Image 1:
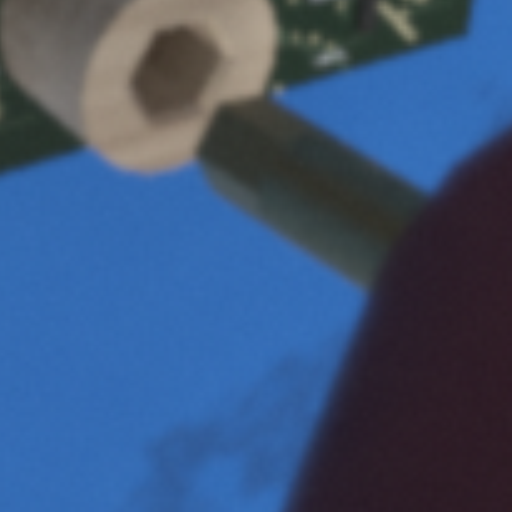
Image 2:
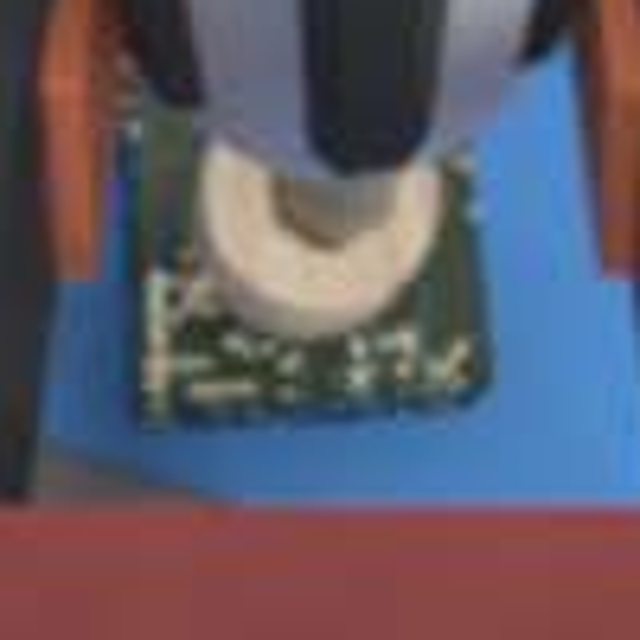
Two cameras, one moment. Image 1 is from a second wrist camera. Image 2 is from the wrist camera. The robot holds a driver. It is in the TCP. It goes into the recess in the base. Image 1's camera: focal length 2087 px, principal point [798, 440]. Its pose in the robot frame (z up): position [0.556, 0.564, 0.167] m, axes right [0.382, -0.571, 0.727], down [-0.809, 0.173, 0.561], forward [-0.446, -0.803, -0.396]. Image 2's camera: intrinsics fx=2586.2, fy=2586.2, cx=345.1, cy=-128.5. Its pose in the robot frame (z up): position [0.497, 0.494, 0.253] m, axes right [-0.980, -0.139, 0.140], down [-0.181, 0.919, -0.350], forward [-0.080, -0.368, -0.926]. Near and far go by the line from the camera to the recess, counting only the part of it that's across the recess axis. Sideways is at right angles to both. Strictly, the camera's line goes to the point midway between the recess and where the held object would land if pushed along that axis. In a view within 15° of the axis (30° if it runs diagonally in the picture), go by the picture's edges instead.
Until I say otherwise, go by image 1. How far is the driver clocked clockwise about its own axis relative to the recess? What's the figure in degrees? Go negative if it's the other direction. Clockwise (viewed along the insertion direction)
5
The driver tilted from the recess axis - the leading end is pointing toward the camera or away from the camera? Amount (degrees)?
away, 6°
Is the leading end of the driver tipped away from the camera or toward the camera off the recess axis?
away
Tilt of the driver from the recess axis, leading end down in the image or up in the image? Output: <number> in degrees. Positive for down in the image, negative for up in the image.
5
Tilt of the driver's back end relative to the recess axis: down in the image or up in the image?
up
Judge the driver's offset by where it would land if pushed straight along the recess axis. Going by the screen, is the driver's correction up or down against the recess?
The correction is up on the screen.
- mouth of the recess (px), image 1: [182, 72]
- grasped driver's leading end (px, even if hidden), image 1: [234, 140]
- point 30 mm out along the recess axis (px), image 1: [394, 245]
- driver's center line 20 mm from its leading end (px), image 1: [381, 232]
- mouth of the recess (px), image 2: [322, 192]
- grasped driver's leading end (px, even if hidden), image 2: [342, 188]
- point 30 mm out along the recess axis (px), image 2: [373, 100]
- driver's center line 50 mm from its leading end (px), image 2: [341, 22]
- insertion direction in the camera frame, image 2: [-0.14, 0.35, 0.93]
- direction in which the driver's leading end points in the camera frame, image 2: [0.00, 0.33, 0.94]
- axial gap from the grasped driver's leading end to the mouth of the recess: 11.0 mm
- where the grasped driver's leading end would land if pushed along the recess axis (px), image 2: [325, 218]
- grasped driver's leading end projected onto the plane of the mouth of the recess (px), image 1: [160, 79]
